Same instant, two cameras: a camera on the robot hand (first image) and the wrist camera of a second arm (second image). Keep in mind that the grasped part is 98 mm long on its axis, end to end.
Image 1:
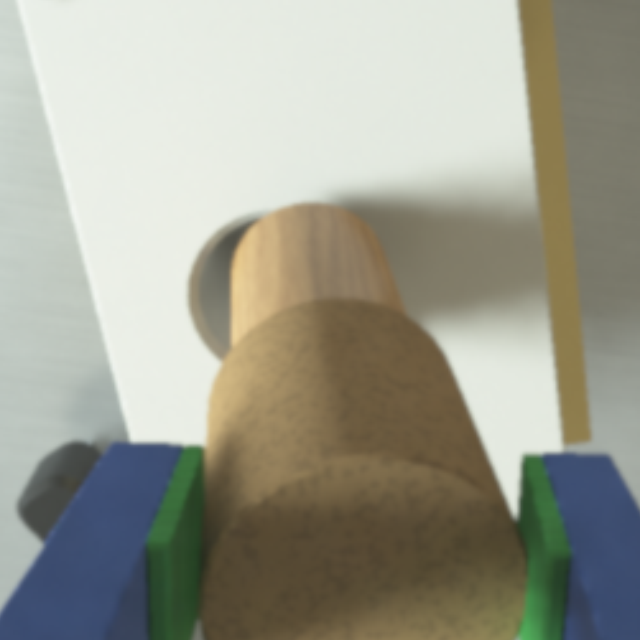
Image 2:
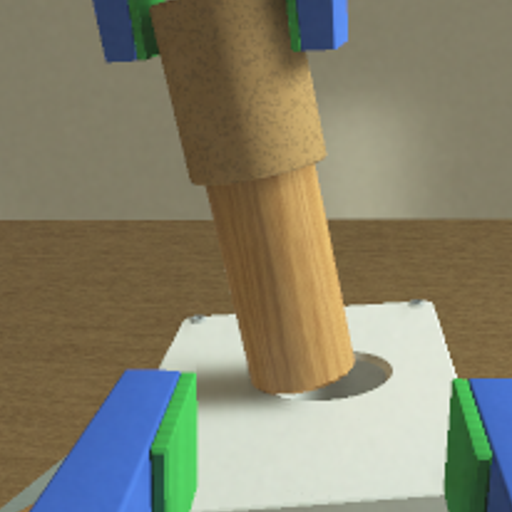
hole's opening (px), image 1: [282, 299]
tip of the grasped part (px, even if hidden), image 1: [310, 273]
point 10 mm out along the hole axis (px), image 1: [278, 320]
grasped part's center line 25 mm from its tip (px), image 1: [319, 326]
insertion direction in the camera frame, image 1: [-0.04, -0.36, 0.93]
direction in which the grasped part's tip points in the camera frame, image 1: [-0.16, -0.36, 0.92]
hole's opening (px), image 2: [328, 374]
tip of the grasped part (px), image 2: [304, 374]
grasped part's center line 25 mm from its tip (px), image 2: [284, 285]
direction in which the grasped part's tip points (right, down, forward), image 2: [0.18, 0.95, 0.24]
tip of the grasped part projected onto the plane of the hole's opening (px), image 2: [305, 383]
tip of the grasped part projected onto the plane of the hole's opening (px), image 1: [310, 268]
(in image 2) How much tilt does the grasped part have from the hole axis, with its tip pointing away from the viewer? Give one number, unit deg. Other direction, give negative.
-1.3
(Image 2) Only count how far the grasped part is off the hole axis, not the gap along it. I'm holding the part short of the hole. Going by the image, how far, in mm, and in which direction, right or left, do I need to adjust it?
6 mm, right
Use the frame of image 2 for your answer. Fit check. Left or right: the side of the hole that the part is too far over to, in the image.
Left
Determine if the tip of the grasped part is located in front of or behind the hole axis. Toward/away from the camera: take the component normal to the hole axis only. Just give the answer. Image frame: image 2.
in front
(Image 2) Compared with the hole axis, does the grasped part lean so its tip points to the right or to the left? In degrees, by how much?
right, 6.8°
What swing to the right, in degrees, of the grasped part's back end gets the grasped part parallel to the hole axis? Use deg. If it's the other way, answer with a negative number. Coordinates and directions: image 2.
6.8
